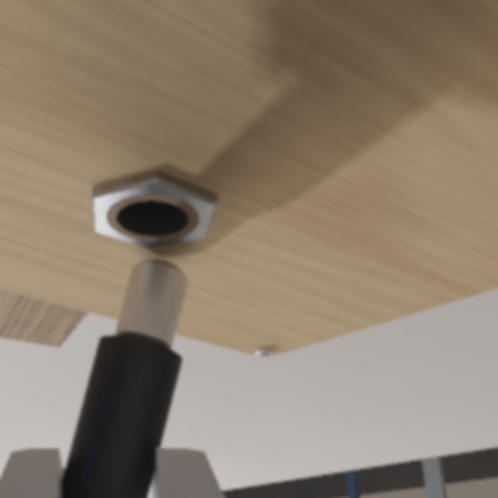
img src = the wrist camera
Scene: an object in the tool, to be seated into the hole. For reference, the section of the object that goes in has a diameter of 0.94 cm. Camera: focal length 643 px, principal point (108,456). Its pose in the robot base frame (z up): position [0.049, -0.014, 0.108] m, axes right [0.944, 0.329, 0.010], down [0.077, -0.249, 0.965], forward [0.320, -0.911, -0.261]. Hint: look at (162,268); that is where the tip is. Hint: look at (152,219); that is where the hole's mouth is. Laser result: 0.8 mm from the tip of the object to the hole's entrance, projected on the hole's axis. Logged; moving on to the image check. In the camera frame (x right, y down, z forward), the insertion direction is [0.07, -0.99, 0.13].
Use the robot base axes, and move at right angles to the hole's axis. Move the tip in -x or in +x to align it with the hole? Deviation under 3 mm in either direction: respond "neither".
-x

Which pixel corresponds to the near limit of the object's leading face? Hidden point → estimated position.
(162,259)

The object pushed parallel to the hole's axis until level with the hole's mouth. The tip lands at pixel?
(162,263)

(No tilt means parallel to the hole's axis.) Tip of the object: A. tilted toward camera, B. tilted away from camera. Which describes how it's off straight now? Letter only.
A

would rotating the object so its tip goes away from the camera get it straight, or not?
yes

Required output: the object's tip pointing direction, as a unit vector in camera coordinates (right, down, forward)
[0.25, -0.96, 0.09]

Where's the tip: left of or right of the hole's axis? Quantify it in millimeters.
Right, 2 mm

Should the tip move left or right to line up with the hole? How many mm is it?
Left, 2 mm

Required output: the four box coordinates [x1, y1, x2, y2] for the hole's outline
[116, 200, 188, 236]

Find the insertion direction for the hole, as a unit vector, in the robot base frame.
[0.03, 0.15, -0.99]

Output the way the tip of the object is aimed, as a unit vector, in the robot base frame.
[0.19, 0.24, -0.95]

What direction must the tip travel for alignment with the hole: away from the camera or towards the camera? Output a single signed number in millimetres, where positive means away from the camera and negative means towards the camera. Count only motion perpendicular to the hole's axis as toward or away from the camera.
-14

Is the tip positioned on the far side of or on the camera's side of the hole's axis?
Far side

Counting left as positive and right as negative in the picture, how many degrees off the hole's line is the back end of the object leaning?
10.9°

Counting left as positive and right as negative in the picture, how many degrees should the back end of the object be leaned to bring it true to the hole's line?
-10.9°

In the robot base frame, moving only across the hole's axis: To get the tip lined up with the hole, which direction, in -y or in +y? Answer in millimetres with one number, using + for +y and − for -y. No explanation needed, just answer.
12

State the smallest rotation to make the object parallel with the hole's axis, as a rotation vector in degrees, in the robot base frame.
[-6, 9, 1]

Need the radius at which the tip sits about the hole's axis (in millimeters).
14 mm
